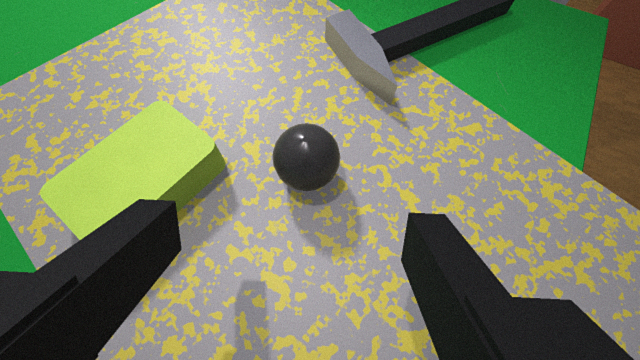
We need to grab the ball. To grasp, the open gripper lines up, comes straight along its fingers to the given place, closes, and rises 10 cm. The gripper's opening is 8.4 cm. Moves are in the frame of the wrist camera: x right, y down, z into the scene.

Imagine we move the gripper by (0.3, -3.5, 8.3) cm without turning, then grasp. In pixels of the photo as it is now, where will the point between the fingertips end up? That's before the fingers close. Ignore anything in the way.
(307, 155)

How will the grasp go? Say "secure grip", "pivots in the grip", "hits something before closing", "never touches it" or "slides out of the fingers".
secure grip

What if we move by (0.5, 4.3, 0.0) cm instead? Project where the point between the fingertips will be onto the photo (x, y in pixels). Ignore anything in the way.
(306, 344)

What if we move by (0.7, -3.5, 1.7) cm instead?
(311, 143)

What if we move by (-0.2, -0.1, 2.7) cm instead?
(292, 218)

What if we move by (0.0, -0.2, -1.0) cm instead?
(288, 230)
